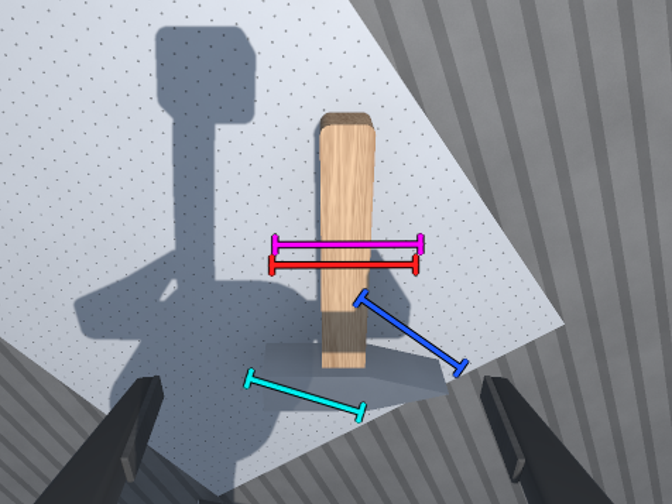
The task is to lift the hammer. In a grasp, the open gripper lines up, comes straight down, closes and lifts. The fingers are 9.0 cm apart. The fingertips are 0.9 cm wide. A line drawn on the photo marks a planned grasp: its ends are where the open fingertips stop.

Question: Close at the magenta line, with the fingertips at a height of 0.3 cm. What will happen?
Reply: It swings in the fingers, since they grip too far from its center of mass.
